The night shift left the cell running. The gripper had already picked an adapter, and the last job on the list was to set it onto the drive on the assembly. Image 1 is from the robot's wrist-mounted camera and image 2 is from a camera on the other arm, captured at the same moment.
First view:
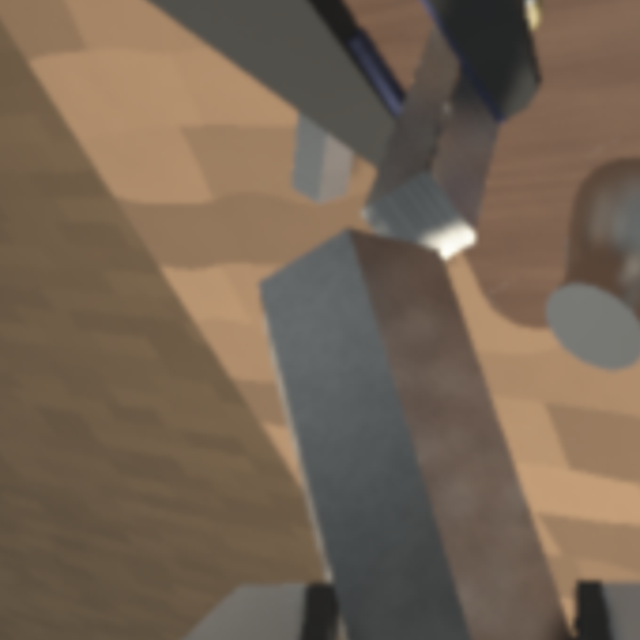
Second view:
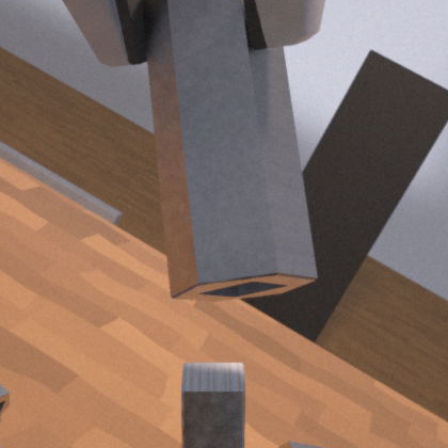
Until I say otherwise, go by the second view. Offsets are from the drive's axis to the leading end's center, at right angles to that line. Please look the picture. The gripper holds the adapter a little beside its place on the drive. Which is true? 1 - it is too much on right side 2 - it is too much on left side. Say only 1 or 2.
1
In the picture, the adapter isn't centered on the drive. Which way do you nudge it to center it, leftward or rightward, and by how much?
Leftward, 4.4 mm
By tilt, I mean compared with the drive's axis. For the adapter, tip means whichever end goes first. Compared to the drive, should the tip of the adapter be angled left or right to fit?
Left.
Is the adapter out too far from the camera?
No
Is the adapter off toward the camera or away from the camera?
toward the camera
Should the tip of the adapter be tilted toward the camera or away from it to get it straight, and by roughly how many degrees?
Away from the camera, 29°
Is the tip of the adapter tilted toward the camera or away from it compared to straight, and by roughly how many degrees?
Toward the camera, 29°
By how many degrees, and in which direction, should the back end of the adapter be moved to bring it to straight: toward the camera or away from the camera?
29°, toward the camera
